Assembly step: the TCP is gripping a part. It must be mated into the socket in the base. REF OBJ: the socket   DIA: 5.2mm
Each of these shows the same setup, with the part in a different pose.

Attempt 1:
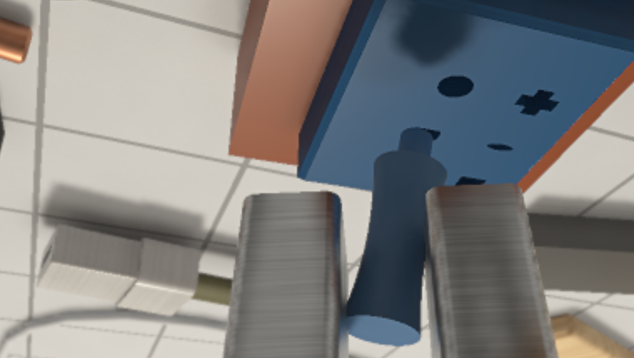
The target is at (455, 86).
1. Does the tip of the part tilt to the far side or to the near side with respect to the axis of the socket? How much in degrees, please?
1.0° to the far side
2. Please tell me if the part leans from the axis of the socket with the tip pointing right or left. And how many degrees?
10.5° right
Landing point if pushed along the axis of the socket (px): (415, 86)

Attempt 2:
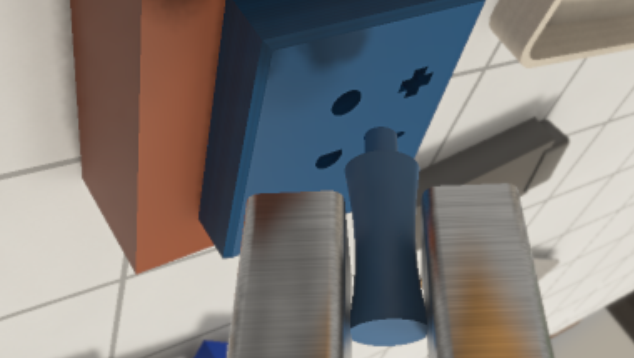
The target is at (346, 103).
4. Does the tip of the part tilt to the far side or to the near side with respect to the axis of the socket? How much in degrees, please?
11.4° to the far side
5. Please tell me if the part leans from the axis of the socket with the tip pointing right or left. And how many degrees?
28.7° right
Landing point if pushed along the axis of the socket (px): (344, 87)

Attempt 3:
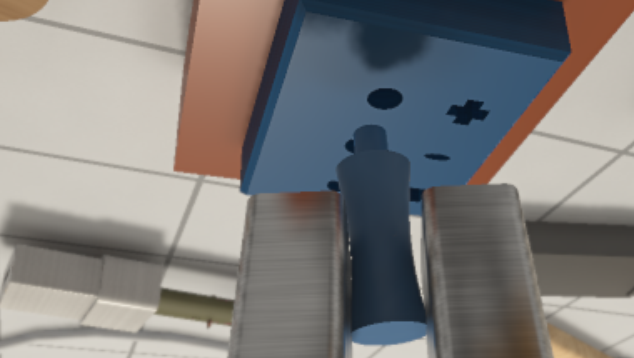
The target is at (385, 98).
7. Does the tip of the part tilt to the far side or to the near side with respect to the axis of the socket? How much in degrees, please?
3.1° to the near side
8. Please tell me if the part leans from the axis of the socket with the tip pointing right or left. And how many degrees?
3.1° left
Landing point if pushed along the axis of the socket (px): (368, 88)

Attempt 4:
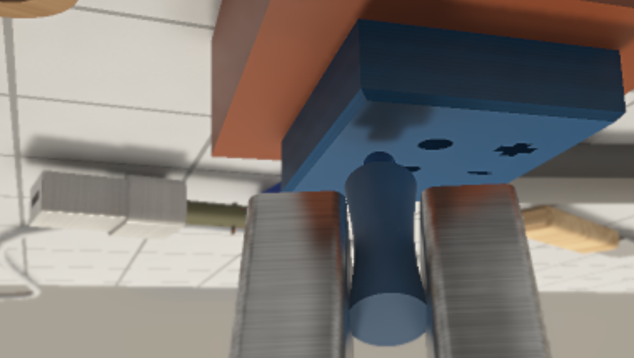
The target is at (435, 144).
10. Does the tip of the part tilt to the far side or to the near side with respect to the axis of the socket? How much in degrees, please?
33.2° to the far side
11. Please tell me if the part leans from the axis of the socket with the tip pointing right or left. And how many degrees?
1.8° left
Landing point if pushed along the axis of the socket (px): (378, 144)
